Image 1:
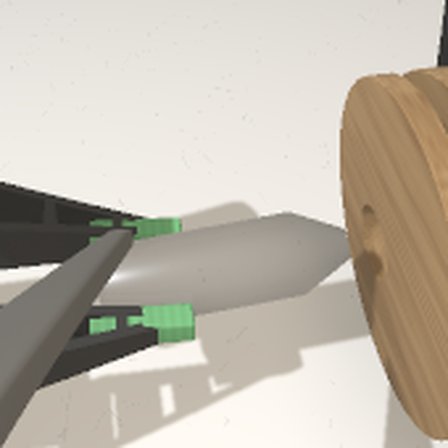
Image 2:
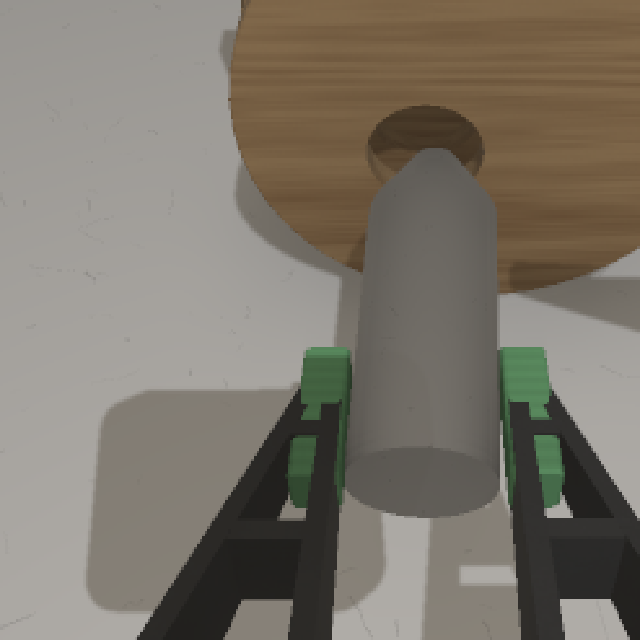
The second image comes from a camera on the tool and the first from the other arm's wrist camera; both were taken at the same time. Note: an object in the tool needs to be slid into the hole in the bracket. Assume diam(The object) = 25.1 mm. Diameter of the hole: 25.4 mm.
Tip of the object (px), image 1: (346, 243)
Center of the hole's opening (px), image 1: (374, 243)
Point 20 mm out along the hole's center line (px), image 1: (311, 256)
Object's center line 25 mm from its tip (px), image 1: (263, 259)
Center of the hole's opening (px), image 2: (425, 154)
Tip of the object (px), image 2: (435, 165)
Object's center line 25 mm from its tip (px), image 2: (431, 258)
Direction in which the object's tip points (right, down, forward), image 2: [0.04, -0.84, 0.54]
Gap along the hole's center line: 10 mm
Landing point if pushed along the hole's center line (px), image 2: (434, 134)
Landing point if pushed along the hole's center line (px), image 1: (377, 237)
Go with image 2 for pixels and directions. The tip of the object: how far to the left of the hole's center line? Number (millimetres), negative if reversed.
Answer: -2
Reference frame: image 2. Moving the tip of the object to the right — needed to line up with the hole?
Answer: No
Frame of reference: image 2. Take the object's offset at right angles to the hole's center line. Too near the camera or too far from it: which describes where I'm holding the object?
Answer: Too near the camera.
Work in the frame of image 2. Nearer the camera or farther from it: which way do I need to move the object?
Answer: Farther from it.
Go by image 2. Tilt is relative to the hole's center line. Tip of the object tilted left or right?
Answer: Right
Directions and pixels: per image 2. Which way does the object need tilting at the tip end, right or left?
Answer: Left
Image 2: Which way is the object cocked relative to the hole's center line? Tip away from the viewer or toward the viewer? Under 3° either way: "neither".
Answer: neither
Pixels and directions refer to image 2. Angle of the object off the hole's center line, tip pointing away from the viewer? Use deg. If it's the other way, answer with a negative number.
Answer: -2
